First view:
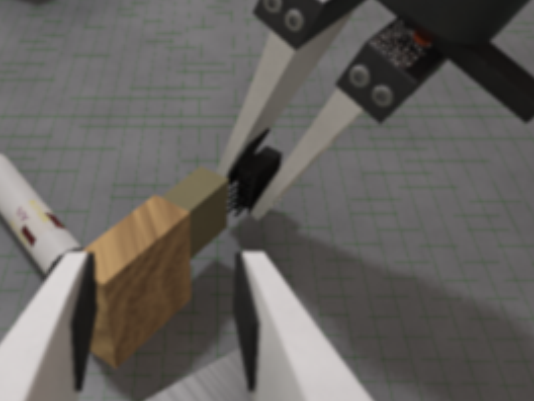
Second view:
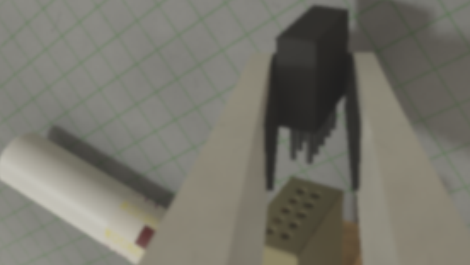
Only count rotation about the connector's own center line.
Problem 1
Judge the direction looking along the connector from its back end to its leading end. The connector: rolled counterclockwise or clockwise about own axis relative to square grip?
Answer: clockwise

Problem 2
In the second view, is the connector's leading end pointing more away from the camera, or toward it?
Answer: away
